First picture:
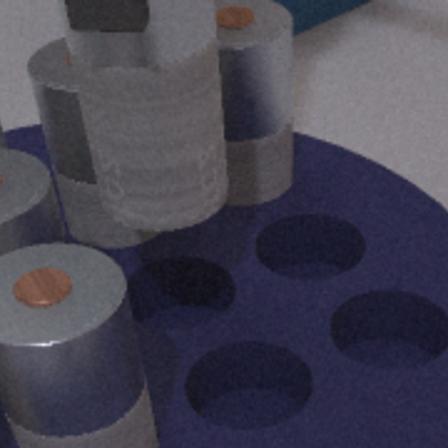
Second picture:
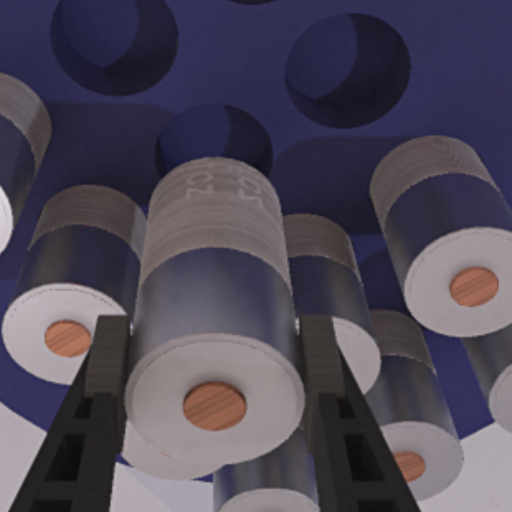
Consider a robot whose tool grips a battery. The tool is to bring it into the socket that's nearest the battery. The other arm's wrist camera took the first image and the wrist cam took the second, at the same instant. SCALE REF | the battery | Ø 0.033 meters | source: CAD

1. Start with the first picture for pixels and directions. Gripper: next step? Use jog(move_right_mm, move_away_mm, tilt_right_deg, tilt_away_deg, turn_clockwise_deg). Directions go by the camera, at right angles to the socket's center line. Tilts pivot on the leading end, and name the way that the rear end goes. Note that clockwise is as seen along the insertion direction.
jog(-0.2, 0.4, 0, 0, 0)
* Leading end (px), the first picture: [164, 194]
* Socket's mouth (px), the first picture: [177, 292]
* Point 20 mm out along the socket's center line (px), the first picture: [168, 226]
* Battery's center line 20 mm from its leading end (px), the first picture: [152, 111]
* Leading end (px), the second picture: [214, 213]
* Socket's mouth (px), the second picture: [213, 157]
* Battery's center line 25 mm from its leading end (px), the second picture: [214, 276]
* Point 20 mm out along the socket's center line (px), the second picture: [213, 195]
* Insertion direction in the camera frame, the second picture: [0.00, -0.45, 0.89]
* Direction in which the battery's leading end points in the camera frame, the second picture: [0.00, -0.45, 0.89]
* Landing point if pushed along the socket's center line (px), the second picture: [214, 156]
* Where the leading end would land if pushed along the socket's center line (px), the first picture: [178, 292]
